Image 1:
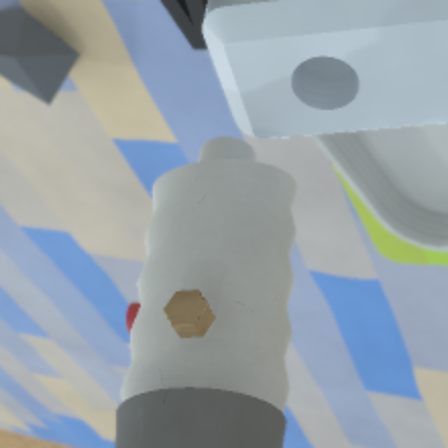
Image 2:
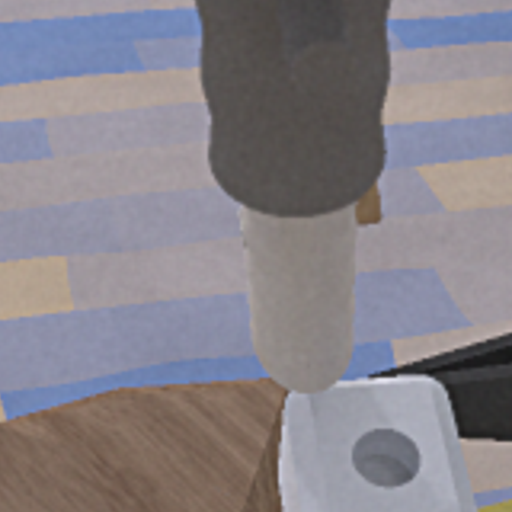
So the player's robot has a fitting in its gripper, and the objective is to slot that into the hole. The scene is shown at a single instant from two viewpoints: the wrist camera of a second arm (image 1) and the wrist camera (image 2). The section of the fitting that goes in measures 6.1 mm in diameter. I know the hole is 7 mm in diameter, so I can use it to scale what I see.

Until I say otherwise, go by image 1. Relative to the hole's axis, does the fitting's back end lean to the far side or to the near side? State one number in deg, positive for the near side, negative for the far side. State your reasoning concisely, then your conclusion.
If it were straight, the fitting would be seen about 47° from end-on
It's seen about 51° from end-on
Its back end leans 51 - 47 = 4° to the far side, so its tip points to the near side
So: -4
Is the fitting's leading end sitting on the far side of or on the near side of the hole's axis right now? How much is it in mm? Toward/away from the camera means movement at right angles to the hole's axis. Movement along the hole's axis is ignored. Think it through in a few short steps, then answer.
Image 1: tip at (228, 154), hole at (325, 84)
Image 2: tip at (302, 358), hole at (386, 457)
Let g be the gap along the axis, d the offset away from image 1's camera, and s the offset to the right in image 1
s ≈ -9.1 mm
In image 1 it looks 8.3 mm out along the axis: 0.66 g + 0.75 d + 0.06 s = 8.3
In image 2 it looks -10.7 mm across the axis (right is positive): -1.0 d + 0.05 s = -10.7
Solving: g = 1.8 mm, d = 10.2 mm
So: far side, 10.2 mm
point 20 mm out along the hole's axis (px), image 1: (314, 239)
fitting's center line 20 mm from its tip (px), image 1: (212, 316)
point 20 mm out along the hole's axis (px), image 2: (413, 336)
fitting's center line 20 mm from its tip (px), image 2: (299, 232)
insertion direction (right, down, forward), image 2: [-0.06, 0.60, 0.80]
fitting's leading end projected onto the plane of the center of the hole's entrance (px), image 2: (301, 367)
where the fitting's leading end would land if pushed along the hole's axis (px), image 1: (230, 143)
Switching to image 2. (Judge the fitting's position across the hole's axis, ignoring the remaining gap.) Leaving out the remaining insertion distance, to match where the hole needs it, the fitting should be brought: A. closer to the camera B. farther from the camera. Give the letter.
A
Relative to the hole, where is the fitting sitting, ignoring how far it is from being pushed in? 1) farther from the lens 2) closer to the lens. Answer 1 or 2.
1
